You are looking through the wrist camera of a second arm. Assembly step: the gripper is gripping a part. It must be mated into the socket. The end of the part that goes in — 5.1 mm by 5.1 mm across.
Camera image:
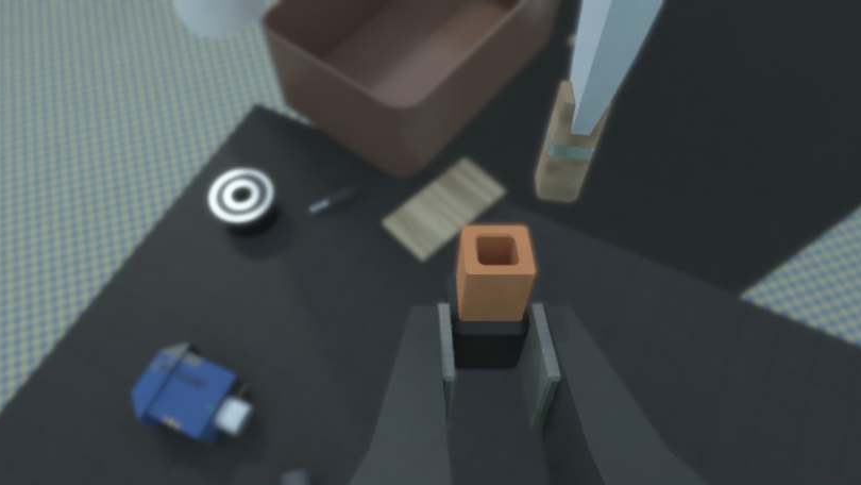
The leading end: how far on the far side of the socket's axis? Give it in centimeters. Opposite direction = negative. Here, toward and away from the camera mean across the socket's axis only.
0.2
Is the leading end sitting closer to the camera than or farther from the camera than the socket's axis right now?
Farther
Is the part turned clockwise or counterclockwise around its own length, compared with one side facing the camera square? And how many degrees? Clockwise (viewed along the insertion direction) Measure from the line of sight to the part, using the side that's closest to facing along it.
14 deg counterclockwise
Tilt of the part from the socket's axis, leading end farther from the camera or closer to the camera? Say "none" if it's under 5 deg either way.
none
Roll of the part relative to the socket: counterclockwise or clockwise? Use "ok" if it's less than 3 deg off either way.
Clockwise
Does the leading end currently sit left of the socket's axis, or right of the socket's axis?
Right
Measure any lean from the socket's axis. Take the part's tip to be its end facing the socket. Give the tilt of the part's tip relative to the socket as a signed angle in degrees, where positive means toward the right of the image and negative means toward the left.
-2°
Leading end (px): (554, 189)
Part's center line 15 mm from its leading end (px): (591, 74)
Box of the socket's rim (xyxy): [475, 234, 520, 263]
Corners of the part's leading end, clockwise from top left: (536, 177), (570, 181), (573, 202), (537, 198)
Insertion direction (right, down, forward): [0.00, 0.61, 0.79]
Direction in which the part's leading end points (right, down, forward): [-0.05, 0.64, 0.77]
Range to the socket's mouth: 7.5 cm
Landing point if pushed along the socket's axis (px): (538, 245)
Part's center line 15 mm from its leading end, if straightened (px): (586, 76)
